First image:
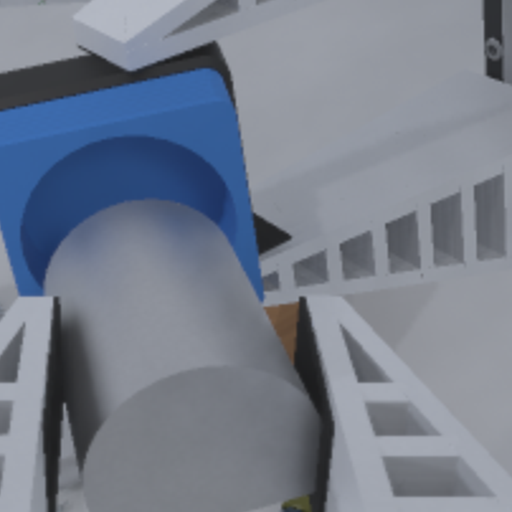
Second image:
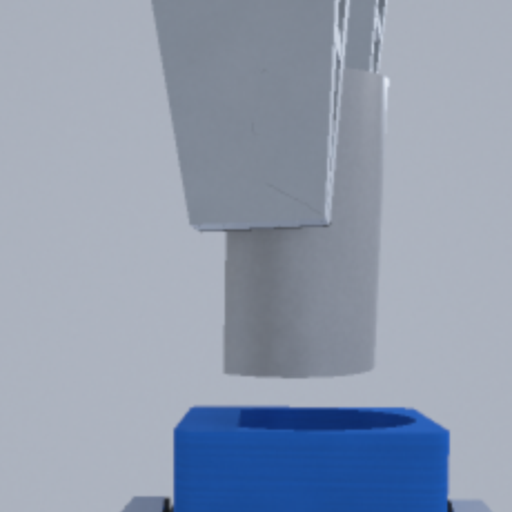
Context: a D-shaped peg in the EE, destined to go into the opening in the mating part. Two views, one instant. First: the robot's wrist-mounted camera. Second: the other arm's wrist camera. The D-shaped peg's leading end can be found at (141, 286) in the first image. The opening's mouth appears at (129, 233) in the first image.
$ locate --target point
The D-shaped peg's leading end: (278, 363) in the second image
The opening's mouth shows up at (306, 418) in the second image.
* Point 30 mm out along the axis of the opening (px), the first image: (150, 357)
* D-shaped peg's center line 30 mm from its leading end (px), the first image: (187, 416)
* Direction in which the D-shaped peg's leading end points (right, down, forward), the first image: [-0.14, -0.45, 0.88]
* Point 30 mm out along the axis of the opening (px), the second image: (309, 210)
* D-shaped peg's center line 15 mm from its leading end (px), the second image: (281, 259)
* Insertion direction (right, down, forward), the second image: [-0.01, 0.99, 0.11]
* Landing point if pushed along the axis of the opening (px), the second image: (277, 418)
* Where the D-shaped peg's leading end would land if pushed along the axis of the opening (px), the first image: (136, 257)

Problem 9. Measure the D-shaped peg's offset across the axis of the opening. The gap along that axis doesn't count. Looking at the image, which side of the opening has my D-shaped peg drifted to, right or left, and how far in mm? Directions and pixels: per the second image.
Left, 4.2 mm

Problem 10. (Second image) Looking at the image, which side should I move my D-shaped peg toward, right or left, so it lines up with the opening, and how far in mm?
Right, 4.2 mm

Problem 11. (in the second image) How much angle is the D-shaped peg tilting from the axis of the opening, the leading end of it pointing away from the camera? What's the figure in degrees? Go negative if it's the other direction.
5
